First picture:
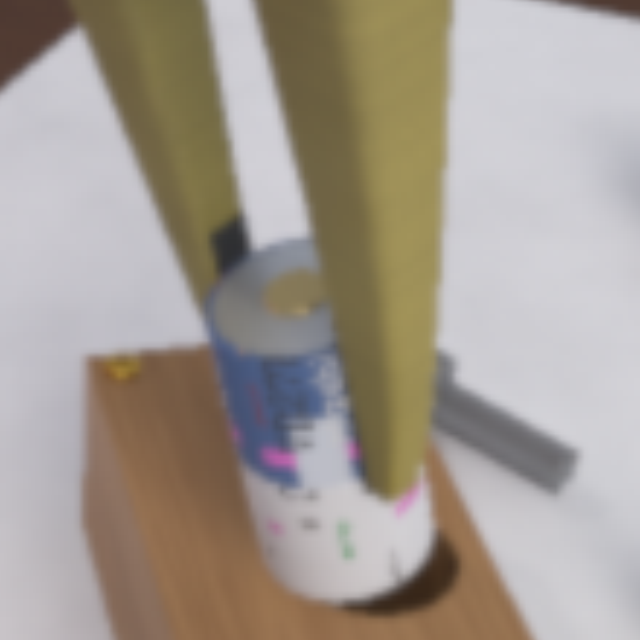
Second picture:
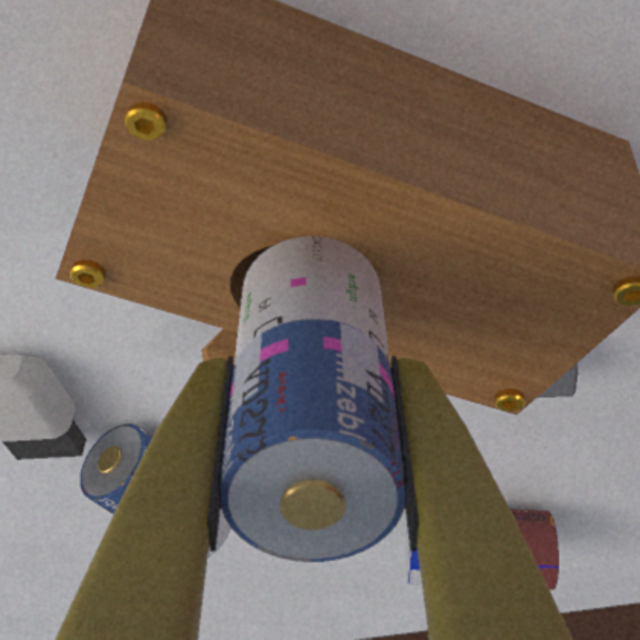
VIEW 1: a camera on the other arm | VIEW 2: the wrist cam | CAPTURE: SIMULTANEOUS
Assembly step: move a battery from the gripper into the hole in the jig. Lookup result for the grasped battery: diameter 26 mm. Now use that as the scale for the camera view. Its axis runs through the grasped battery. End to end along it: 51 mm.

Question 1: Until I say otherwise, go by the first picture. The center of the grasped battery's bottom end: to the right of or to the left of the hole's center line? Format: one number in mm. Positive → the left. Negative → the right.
+4.2

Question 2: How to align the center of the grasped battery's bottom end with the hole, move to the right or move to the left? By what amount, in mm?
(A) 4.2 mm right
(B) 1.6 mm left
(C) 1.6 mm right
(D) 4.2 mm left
A

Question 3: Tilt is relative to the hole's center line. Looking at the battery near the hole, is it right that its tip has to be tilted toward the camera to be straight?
Yes

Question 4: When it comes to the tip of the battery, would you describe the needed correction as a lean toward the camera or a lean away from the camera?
Toward

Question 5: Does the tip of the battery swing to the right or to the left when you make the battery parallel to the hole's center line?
Left

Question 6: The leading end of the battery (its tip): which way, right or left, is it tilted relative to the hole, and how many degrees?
Right, 13°
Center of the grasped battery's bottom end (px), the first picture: (346, 538)
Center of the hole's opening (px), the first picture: (371, 558)
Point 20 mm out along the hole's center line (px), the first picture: (388, 457)
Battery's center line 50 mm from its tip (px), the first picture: (297, 296)
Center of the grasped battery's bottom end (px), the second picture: (311, 294)
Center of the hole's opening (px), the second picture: (298, 290)
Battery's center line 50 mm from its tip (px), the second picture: (312, 501)
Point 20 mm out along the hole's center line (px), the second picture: (291, 376)
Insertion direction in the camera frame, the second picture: [0.05, -0.70, 0.71]
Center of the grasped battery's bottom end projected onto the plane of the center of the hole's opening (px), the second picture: (312, 280)
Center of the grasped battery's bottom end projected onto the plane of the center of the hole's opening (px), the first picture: (344, 555)

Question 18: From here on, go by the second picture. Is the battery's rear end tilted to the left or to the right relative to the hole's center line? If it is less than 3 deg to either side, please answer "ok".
ok
